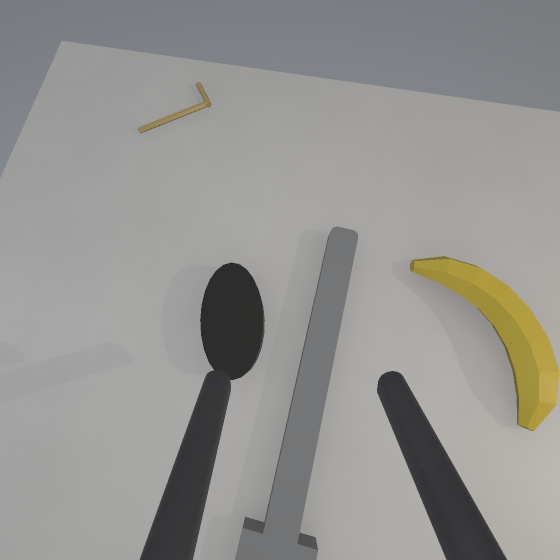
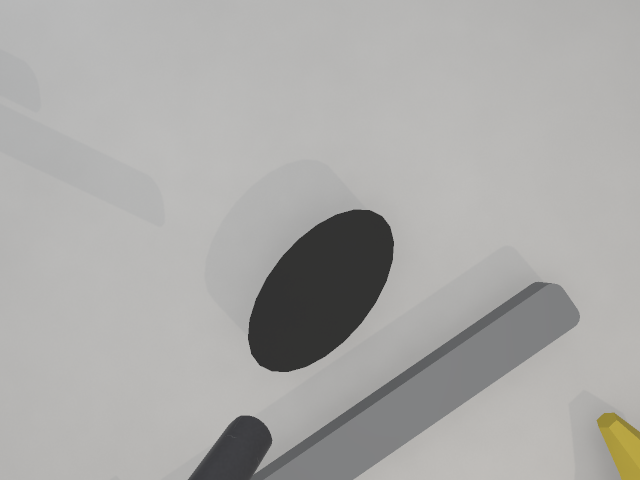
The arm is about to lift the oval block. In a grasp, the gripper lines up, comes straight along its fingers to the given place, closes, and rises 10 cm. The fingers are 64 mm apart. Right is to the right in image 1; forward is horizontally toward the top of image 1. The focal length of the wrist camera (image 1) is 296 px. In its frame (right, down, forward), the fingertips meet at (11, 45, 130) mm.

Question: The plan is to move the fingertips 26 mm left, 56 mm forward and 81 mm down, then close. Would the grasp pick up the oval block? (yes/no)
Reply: no

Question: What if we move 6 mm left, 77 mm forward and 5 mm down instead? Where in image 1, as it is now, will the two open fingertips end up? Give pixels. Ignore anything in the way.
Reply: (226, 224) and (350, 225)

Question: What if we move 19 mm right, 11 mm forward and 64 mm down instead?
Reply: (276, 355) and (373, 355)

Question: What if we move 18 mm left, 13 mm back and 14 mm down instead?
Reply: (198, 408) and (332, 409)
